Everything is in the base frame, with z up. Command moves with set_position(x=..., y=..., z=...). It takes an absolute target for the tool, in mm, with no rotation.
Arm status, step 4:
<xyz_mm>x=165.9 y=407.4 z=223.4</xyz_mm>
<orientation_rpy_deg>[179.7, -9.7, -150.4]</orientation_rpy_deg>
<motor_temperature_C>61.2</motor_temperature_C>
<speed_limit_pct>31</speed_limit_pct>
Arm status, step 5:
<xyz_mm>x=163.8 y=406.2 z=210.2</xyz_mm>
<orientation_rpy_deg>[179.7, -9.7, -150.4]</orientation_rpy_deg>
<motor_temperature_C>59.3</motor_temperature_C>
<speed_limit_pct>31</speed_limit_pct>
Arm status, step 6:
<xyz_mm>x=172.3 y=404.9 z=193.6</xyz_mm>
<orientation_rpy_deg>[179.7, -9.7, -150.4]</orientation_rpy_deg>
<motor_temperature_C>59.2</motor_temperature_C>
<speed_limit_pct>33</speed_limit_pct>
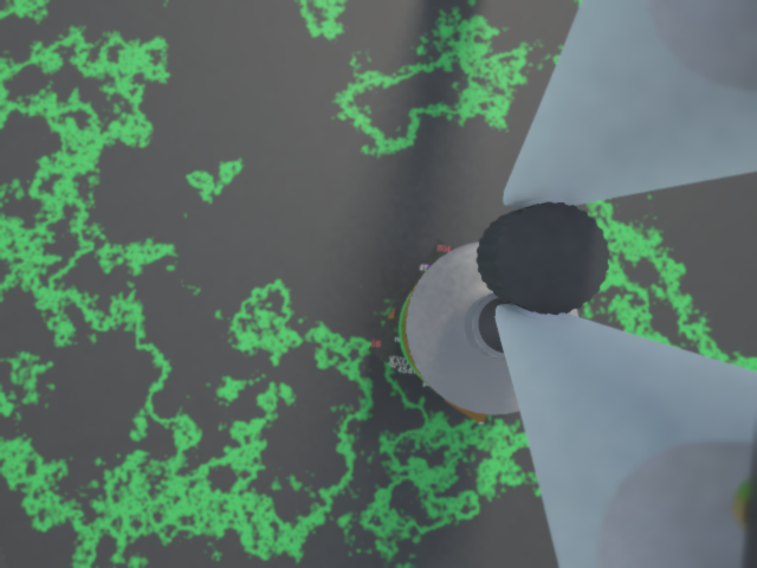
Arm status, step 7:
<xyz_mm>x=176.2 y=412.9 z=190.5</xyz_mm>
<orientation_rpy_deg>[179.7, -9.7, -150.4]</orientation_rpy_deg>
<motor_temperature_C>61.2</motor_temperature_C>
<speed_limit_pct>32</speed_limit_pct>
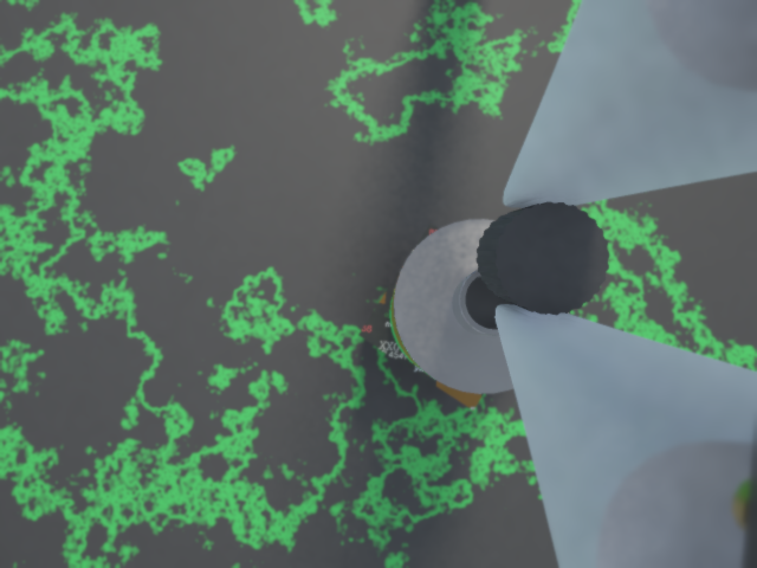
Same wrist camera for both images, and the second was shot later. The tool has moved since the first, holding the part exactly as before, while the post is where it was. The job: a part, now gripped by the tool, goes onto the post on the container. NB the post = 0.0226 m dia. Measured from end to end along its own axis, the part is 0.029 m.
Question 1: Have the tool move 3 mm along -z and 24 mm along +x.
set_position(x=200.2, y=412.9, z=187.5)
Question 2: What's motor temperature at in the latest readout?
61.2 C
